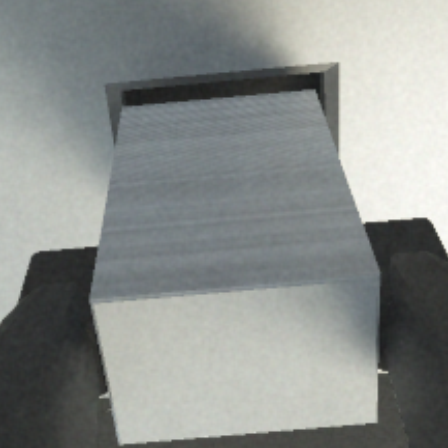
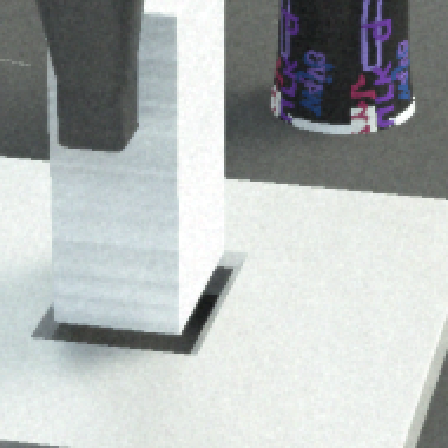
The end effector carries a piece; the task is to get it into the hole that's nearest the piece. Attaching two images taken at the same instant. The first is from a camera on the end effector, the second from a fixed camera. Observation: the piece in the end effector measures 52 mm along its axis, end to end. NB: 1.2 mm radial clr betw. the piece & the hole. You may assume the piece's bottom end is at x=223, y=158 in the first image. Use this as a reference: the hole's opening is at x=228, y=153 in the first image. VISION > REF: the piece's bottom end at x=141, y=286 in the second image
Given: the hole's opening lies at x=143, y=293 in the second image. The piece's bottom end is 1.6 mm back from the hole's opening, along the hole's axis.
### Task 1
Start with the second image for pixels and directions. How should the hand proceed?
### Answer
It's lined up and straight, so push it straight in.
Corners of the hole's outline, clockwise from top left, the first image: x=119, y=95, x=326, y=76, x=327, y=206, x=139, y=223
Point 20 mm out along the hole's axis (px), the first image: x=235, y=213
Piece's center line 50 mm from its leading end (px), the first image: x=240, y=356
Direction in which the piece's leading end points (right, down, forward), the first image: [-0.04, -0.55, 0.83]
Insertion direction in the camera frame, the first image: [-0.04, -0.55, 0.83]
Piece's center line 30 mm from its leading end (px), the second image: x=139, y=109
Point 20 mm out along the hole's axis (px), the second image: x=141, y=176
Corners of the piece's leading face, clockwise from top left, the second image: x=106, y=239, x=224, y=251, x=179, y=336, x=54, y=323
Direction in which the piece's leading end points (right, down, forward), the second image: [-0.01, 0.94, 0.35]
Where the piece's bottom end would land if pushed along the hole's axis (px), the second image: x=141, y=295
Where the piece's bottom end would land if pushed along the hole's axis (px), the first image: x=223, y=153
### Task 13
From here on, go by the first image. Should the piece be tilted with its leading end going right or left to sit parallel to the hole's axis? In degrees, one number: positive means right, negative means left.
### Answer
0
